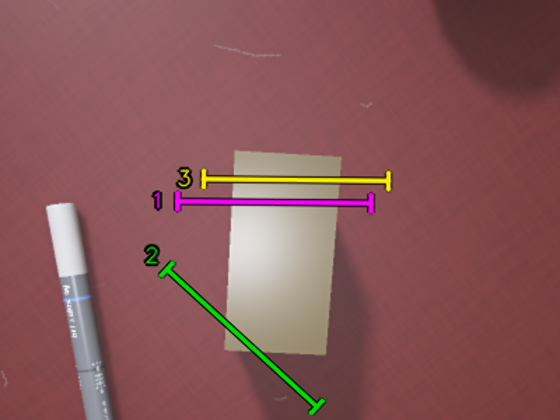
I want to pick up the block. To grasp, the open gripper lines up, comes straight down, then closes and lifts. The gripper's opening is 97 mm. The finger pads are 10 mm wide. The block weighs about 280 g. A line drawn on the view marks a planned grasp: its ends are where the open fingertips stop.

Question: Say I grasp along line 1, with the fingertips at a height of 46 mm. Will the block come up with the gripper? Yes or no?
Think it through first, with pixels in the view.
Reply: Open fingertips: (177, 201) and (371, 203)
Way in: clear.
The fingers overlap it by 26 mm from their tips.
Width at the pads: 47 mm
Once gripped, the pads press on it head-on.
Weight: about 280 g
Center of mass: (274, 253), 26 mm horizontally from the middle of where it's gripped
The pads can hold that.
Answer: Yes
